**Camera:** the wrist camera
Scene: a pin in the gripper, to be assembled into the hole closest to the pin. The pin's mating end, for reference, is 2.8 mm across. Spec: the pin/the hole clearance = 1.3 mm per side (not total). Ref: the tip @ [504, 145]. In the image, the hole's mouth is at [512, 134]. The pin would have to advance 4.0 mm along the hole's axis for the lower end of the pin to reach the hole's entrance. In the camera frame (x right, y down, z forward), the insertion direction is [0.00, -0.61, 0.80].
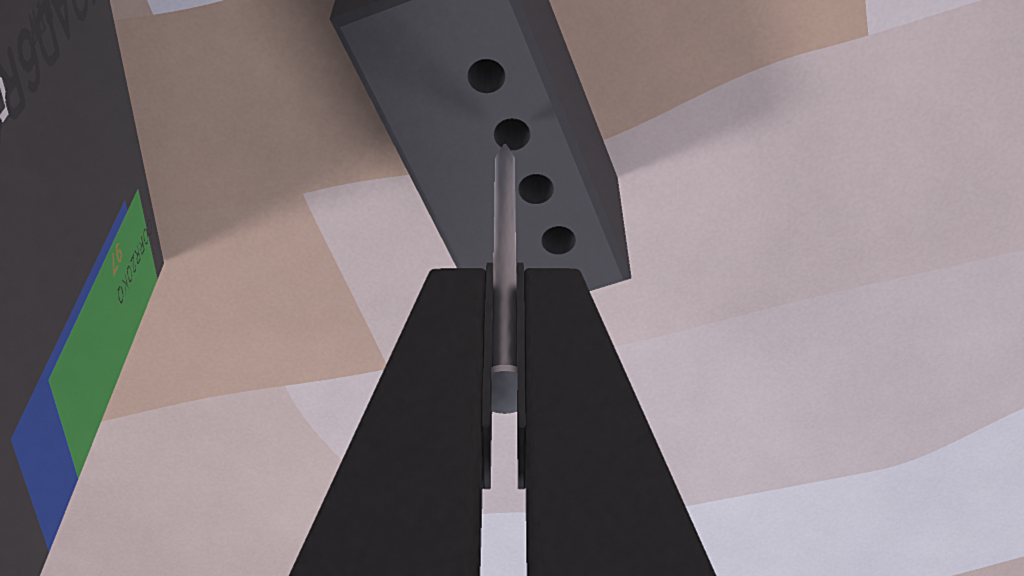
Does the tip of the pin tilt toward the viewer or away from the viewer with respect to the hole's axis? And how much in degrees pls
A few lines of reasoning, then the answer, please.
Tip at [504, 145]
50 mm back along its center line: [504, 372]
If it were straight, that would be at [503, 375]
The difference has a component of 2.8 px toward the viewer
At about 6.92 px/mm, that's 2.8 / 6.92 = 0.4 mm
Its back end leans asin(0.4 / 50) = 0° that way
So: 0°

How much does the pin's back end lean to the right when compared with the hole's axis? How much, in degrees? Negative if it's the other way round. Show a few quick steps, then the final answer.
Tip at [504, 145]
50 mm back along its center line: [504, 372]
If it were straight, that would be at [503, 375]
The difference has a component of 1.2 px to the right
At about 9.15 px/mm, that's 1.2 / 9.15 = 0.1 mm
Its back end leans asin(0.1 / 50) = 0° that way
So: 0

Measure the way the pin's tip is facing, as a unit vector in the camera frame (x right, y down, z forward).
[0.00, -0.60, 0.80]

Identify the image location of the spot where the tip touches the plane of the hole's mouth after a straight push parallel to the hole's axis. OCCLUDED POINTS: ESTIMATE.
[505, 131]
